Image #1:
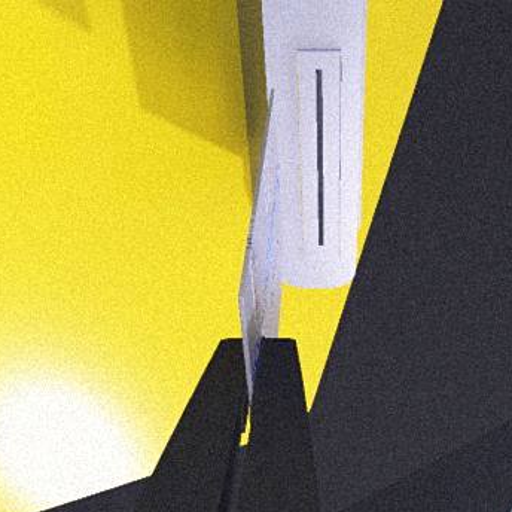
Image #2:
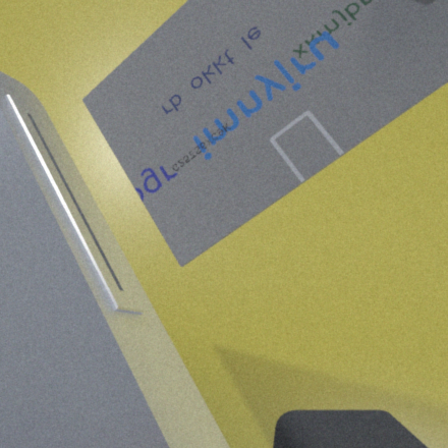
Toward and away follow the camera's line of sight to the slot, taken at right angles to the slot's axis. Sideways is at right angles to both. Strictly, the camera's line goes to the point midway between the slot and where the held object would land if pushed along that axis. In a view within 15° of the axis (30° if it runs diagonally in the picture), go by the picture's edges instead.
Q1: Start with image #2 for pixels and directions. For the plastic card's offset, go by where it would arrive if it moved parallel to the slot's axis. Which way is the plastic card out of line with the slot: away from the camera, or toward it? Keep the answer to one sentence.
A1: It is out of line away from the camera.

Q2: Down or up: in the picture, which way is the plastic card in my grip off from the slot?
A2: down
